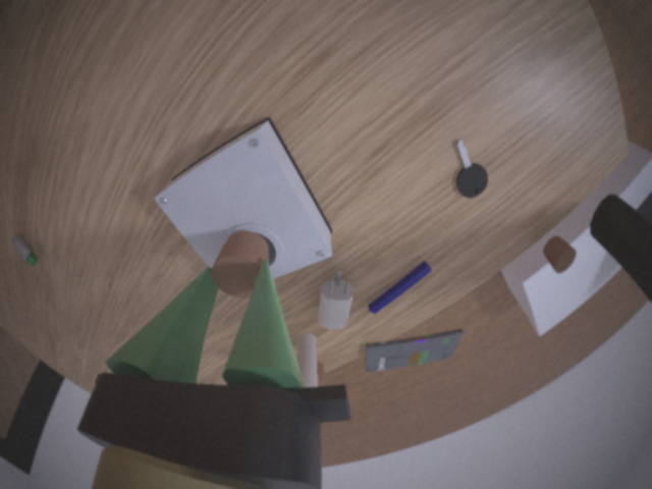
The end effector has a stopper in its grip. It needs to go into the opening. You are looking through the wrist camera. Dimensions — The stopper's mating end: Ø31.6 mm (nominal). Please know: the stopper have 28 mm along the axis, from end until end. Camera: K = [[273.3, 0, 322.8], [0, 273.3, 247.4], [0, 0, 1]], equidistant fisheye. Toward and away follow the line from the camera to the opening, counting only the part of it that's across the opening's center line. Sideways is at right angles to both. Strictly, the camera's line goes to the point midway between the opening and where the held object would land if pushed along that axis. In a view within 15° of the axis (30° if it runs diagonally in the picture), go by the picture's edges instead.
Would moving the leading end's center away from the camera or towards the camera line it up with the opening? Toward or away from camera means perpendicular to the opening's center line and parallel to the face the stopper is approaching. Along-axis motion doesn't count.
away

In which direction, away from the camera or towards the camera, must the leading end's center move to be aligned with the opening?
away

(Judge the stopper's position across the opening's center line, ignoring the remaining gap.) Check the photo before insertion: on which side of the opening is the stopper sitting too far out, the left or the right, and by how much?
The left, 4.1 mm

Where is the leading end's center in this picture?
(247, 248)

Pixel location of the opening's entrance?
(252, 252)

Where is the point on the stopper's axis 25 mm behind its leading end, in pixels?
(239, 275)

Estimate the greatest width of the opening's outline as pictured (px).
48 px

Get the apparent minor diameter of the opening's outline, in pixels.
37 px

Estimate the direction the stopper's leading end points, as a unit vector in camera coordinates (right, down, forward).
[-0.04, -0.62, 0.78]

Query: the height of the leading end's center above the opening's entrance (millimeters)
2.4 mm

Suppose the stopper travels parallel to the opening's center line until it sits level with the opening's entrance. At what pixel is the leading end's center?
(247, 246)
